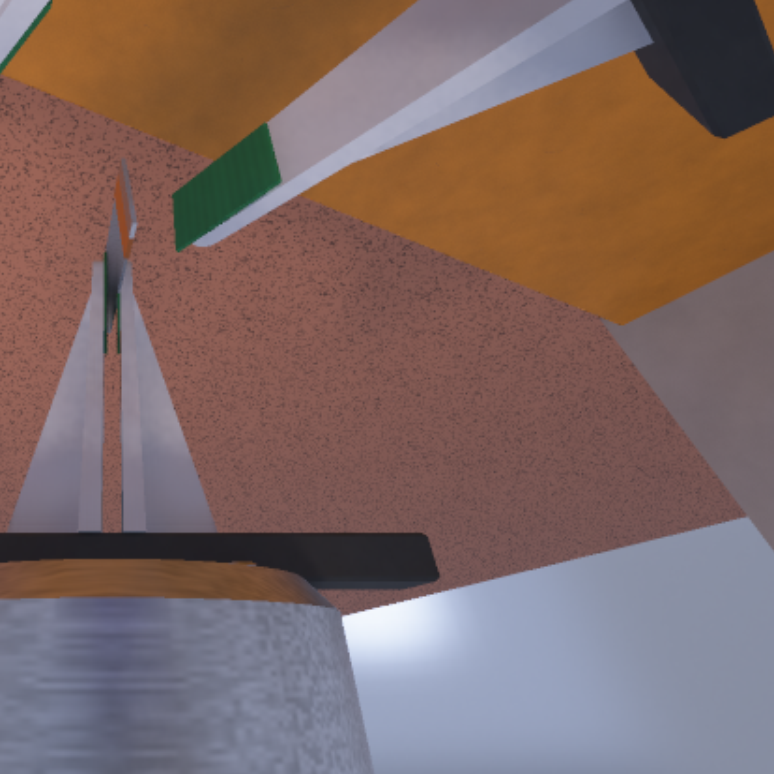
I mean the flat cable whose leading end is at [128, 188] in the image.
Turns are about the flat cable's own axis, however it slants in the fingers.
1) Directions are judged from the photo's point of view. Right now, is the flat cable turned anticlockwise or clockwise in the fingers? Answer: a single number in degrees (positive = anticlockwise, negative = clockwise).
7

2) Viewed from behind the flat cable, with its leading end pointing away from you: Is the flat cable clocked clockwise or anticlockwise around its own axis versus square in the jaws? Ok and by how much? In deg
Clockwise, 7°
